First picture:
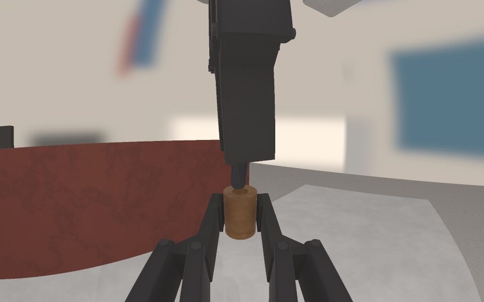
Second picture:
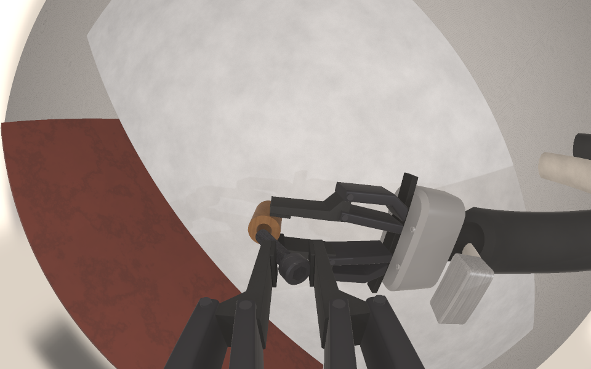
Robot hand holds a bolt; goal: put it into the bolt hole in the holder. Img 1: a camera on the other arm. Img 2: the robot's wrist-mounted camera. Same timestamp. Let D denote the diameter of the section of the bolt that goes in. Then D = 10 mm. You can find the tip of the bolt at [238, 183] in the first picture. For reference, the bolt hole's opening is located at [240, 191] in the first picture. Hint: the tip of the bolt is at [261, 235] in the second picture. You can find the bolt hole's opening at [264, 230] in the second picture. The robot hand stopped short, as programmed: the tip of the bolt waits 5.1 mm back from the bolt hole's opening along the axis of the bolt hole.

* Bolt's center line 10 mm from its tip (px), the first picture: [238, 174]
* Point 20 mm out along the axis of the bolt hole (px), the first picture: [240, 162]
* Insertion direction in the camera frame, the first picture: [0.00, 0.97, 0.23]
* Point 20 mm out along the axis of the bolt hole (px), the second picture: [260, 244]
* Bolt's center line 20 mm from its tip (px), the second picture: [275, 249]
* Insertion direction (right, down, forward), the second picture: [-0.01, -0.24, 0.97]
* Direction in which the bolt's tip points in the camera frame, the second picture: [-0.52, -0.22, 0.83]
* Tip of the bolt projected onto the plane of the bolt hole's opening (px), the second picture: [262, 232]
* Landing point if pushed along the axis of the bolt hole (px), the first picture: [238, 190]

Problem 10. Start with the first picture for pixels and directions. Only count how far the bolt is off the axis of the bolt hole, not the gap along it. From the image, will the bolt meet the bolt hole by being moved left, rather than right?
No

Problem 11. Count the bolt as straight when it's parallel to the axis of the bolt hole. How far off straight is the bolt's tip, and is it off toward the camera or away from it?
30°, away from the camera

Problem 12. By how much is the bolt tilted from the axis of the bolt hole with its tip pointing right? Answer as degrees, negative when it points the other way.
-4

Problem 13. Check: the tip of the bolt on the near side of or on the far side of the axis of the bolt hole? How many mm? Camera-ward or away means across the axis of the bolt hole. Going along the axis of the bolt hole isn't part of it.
1 mm to the far side
